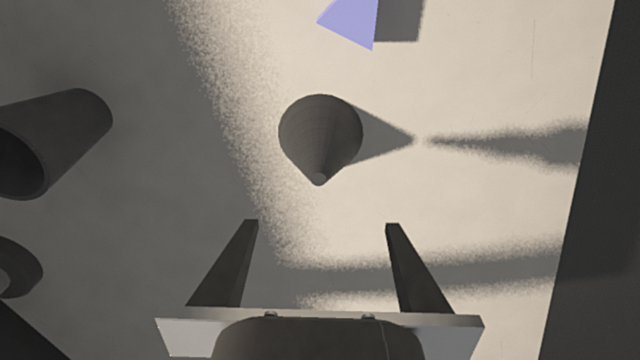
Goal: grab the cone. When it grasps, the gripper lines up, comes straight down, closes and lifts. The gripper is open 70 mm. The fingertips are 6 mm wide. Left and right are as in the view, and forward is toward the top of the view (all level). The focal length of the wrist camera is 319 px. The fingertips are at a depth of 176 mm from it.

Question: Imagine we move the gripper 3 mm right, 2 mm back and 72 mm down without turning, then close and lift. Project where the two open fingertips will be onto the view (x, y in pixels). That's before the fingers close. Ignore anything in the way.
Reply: [279, 163] and [373, 165]

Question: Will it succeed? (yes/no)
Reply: yes
